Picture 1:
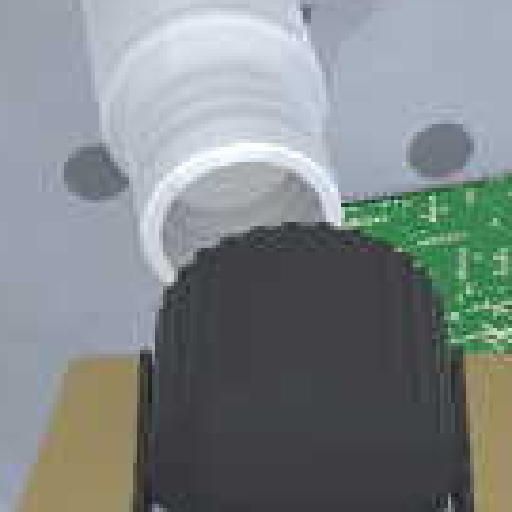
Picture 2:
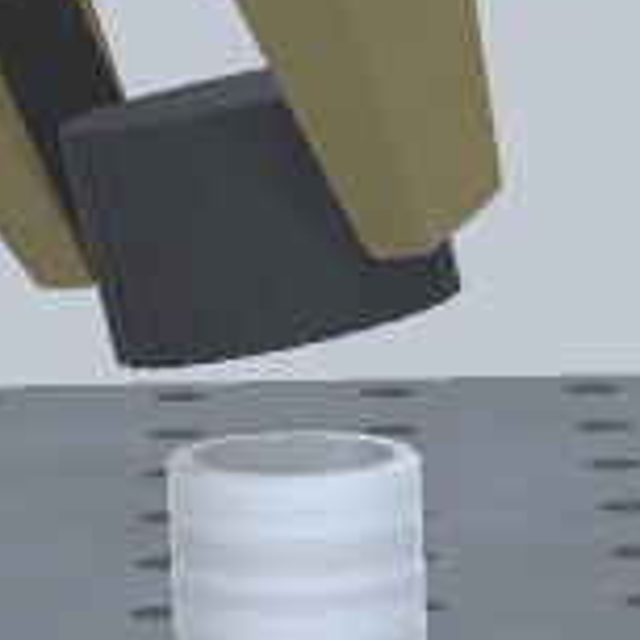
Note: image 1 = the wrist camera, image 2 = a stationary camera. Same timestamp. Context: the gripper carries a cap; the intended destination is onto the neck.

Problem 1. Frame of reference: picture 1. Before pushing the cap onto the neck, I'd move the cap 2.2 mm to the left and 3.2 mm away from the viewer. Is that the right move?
Not yet. That move goes the wrong way. Swing the cap's back end 10° to the right and 5° toward the viewer, pivoting on its leading end. Move the cap 2.2 mm to the left and 3.2 mm toward the viewer. Then guide it straight on.
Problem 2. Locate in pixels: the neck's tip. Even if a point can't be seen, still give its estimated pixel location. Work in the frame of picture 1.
(243, 230)
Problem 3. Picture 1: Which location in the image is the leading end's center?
(301, 327)
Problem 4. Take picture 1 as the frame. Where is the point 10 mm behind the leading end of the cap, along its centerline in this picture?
(302, 437)
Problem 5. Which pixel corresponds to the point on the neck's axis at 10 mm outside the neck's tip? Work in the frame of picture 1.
(265, 318)
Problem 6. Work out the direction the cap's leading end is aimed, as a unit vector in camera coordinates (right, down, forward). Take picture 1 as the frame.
[-0.01, -0.71, 0.71]
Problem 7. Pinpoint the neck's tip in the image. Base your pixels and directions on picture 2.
(293, 454)
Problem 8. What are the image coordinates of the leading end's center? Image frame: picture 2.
(289, 324)
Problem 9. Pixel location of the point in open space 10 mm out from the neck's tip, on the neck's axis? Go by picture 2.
(285, 278)
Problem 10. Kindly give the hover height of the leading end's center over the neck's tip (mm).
8.0 mm
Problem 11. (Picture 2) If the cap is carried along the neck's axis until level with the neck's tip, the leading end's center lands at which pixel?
(295, 467)
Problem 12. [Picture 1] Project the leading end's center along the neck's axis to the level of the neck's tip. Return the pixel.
(282, 257)
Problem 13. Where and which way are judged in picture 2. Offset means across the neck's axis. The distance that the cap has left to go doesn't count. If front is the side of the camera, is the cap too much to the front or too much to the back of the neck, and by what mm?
Too much to the front, 3.9 mm.
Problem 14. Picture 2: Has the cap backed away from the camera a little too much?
No
